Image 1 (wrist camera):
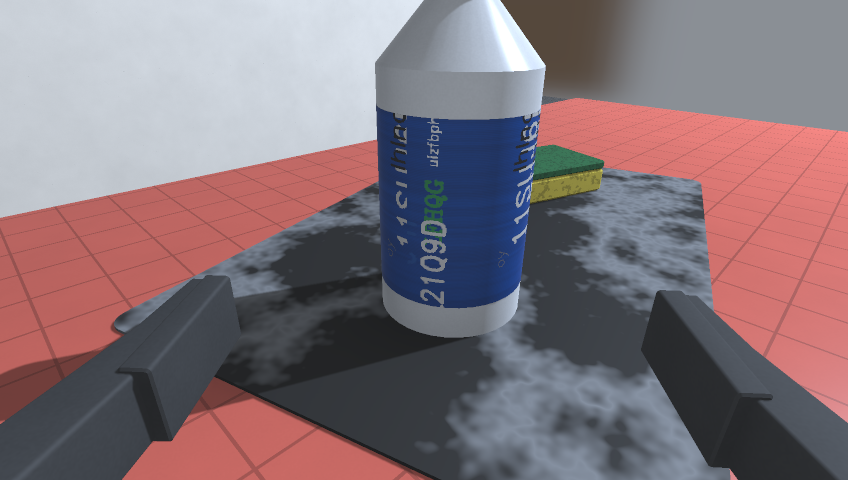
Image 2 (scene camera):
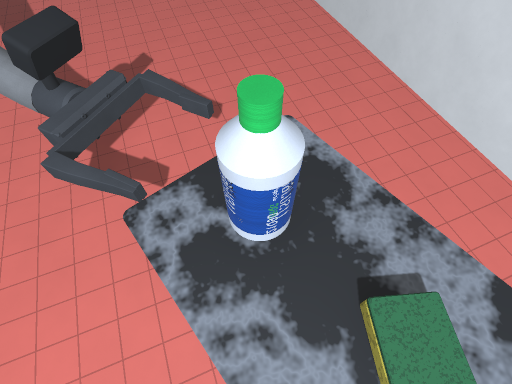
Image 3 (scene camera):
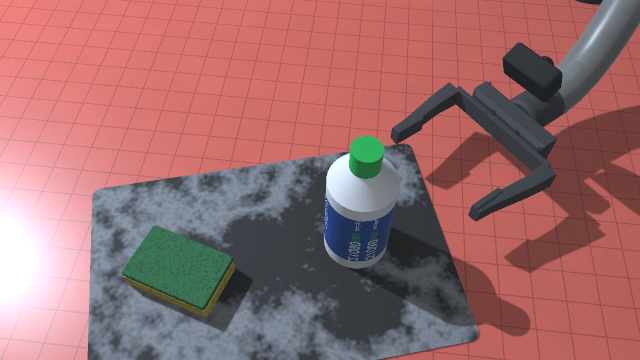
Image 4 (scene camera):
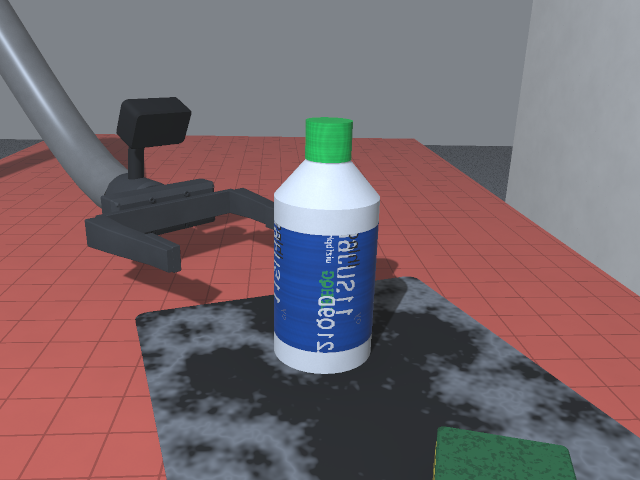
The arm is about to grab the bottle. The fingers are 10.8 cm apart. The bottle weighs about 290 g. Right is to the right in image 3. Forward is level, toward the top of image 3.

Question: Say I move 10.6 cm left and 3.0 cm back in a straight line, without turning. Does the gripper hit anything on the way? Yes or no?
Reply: Yes
